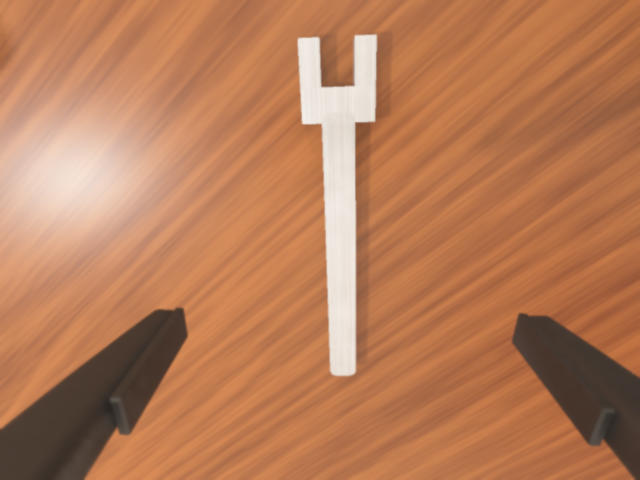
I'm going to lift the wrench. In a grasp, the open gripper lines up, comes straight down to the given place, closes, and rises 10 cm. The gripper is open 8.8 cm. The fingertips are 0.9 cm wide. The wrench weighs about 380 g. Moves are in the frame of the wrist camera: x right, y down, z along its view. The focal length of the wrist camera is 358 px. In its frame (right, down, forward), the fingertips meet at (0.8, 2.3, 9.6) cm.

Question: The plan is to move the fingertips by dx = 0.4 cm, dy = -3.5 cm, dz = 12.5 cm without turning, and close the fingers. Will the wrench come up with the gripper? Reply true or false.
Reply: true

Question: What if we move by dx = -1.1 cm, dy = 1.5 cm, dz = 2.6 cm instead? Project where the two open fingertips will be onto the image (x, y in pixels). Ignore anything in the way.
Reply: (184, 347) and (441, 352)

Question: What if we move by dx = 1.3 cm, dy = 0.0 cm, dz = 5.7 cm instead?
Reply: (267, 291) and (473, 294)
